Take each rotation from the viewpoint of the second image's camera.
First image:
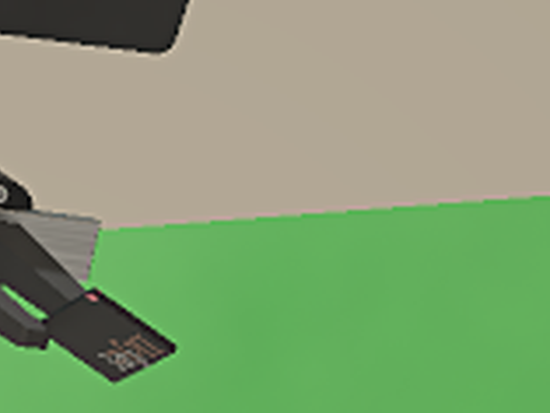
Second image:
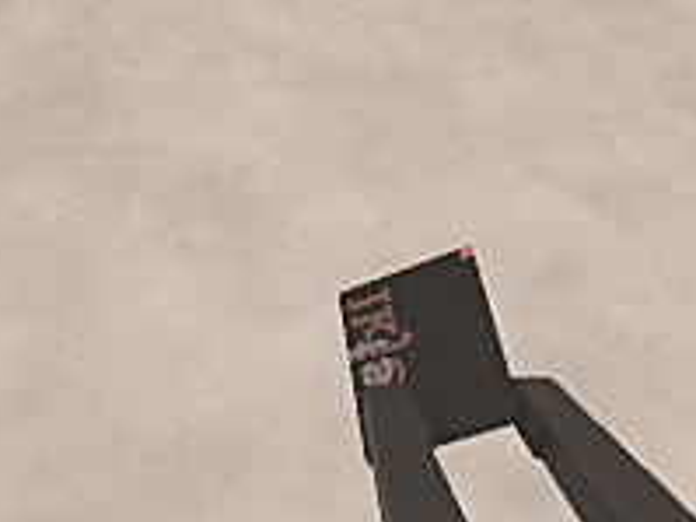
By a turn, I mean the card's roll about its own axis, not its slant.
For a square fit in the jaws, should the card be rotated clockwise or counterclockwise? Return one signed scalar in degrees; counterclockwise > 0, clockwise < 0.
-29
